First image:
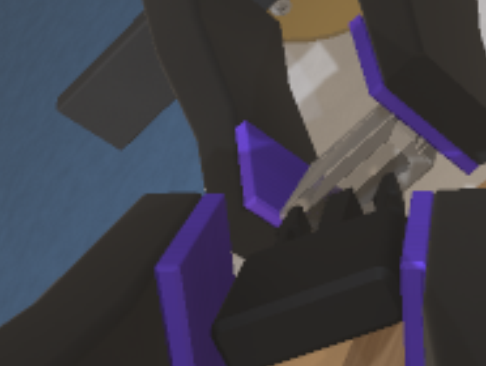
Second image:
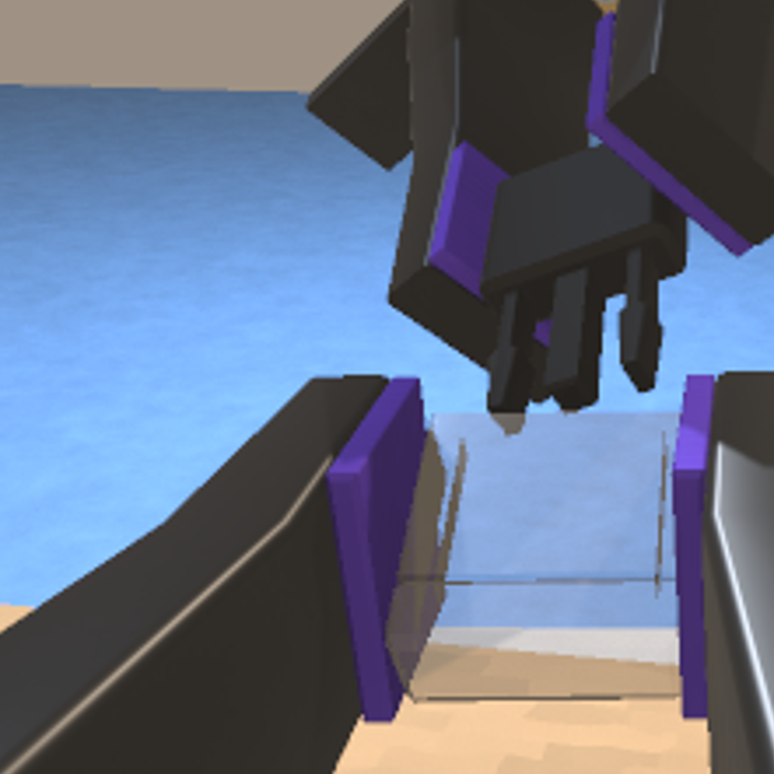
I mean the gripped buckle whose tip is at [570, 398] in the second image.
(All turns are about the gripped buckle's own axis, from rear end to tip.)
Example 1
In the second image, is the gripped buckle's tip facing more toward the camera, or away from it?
toward
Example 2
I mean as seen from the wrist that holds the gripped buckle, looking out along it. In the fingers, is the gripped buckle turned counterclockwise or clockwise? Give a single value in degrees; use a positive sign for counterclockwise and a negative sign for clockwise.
+19
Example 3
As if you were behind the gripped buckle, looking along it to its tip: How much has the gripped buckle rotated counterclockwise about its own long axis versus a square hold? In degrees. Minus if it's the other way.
+19
